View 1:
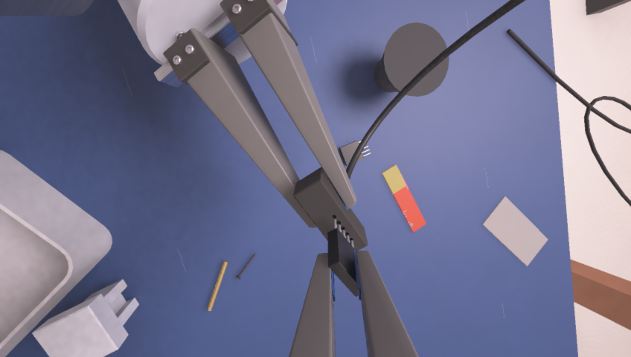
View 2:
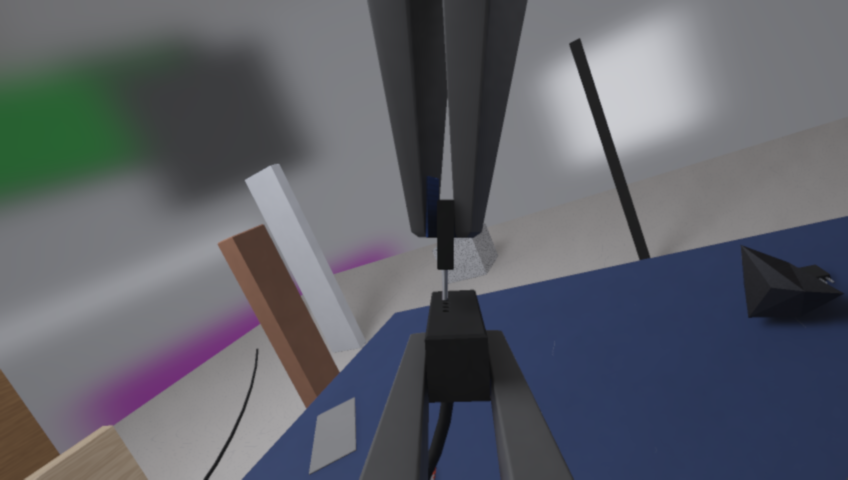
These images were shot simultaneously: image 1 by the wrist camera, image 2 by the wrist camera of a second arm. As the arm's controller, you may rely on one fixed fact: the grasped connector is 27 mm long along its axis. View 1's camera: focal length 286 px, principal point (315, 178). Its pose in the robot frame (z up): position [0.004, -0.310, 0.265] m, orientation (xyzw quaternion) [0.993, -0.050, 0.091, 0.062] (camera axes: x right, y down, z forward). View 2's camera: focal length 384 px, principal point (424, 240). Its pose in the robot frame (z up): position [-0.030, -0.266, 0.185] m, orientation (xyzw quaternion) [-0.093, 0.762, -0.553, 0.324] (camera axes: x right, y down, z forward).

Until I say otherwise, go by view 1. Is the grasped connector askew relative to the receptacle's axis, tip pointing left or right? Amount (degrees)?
0°
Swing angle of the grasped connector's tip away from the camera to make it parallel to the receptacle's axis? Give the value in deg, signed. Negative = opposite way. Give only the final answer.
8
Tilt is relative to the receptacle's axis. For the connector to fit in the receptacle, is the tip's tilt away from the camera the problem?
No
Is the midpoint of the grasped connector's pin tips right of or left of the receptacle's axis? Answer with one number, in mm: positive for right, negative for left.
0.2
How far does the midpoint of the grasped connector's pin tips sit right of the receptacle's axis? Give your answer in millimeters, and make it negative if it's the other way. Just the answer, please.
0.2
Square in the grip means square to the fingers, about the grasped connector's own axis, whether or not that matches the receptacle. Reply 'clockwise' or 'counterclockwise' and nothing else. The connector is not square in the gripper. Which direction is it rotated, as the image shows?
counterclockwise
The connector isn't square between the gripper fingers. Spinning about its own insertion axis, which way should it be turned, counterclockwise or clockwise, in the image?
clockwise
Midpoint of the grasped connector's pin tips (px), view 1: (343, 231)
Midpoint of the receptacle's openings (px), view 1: (342, 228)
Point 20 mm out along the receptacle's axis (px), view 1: (345, 256)
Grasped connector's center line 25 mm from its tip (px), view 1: (347, 276)
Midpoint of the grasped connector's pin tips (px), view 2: (445, 295)
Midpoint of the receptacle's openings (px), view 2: (446, 303)
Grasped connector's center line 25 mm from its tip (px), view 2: (446, 209)
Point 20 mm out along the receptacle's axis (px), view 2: (442, 234)
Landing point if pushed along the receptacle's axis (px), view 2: (445, 303)
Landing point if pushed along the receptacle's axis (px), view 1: (343, 228)
